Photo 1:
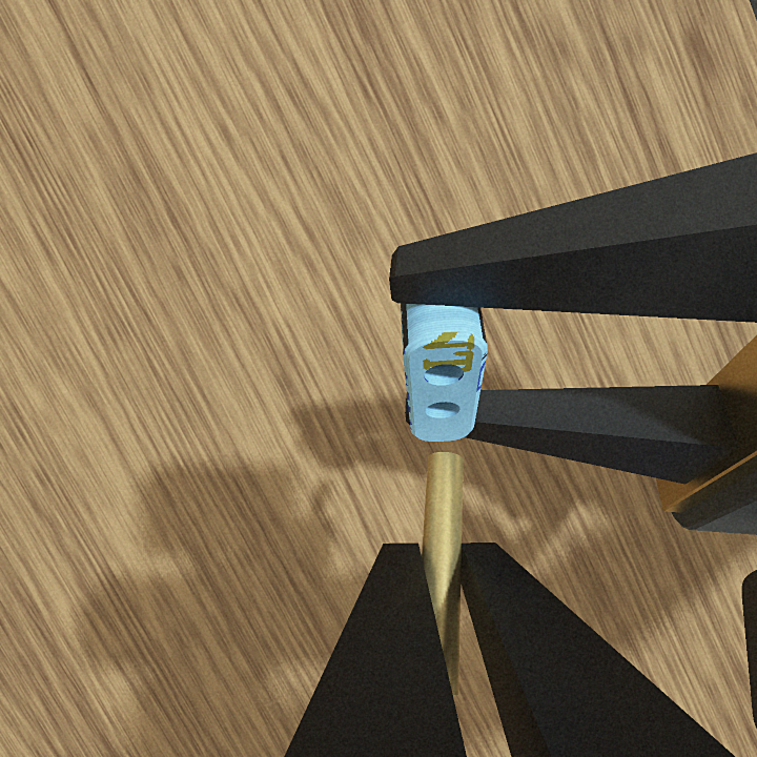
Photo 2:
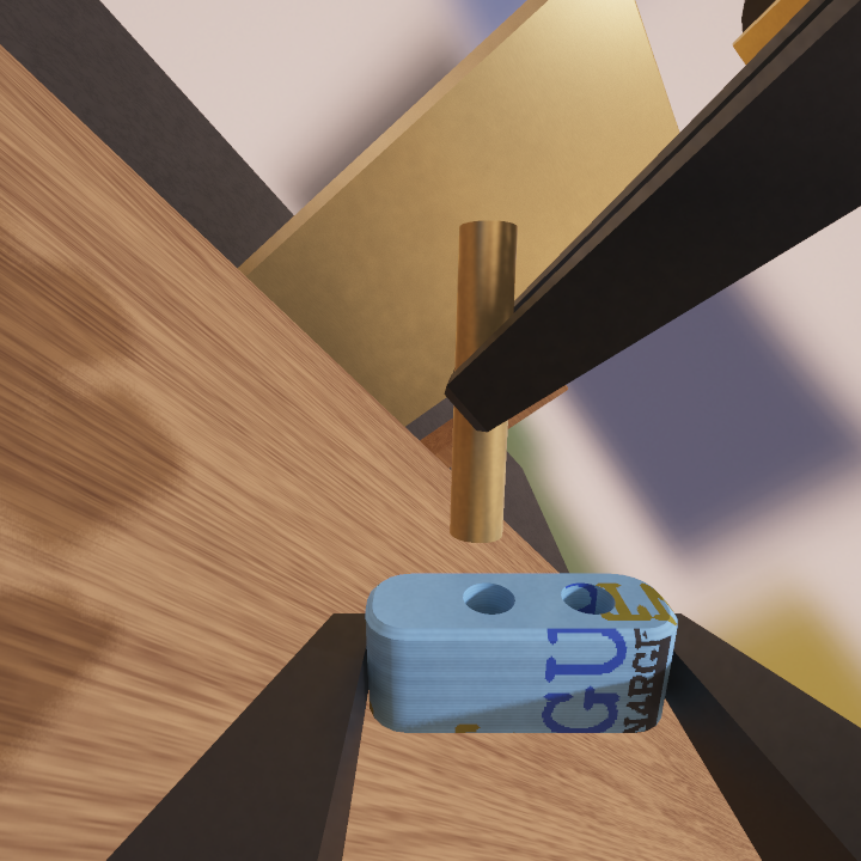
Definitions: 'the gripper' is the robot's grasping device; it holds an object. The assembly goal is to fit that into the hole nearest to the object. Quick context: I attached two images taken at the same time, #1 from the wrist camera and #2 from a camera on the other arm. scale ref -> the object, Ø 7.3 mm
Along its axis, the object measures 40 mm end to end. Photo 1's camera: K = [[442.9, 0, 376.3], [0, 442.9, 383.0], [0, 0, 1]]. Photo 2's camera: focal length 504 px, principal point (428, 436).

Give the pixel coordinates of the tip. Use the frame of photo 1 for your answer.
(445, 459)
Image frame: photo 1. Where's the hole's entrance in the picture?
(442, 410)
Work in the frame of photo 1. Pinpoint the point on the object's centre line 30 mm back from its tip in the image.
(438, 620)
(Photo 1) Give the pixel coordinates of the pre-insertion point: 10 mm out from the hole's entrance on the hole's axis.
(446, 453)
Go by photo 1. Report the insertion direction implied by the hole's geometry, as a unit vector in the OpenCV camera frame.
[-0.01, -0.85, 0.52]
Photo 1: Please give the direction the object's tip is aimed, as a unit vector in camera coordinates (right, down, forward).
[0.12, -0.84, 0.52]
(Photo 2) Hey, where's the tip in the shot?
(475, 533)
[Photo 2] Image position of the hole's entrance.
(488, 598)
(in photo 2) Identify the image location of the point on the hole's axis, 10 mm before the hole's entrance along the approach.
(491, 536)
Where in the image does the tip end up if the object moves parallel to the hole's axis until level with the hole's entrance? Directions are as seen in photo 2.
(473, 597)
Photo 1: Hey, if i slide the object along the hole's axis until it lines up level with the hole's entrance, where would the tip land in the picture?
(441, 414)
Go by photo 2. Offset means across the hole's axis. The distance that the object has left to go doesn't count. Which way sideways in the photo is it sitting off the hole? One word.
left
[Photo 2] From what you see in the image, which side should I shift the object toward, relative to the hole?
The right
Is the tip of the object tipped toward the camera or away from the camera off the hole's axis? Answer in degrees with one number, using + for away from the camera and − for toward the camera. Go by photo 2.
-7
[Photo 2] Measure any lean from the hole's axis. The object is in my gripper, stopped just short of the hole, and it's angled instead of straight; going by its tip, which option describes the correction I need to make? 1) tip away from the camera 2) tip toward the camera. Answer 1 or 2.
1
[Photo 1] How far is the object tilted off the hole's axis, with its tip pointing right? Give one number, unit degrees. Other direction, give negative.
7
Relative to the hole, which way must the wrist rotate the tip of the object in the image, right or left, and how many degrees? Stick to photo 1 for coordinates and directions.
Left, 7 degrees
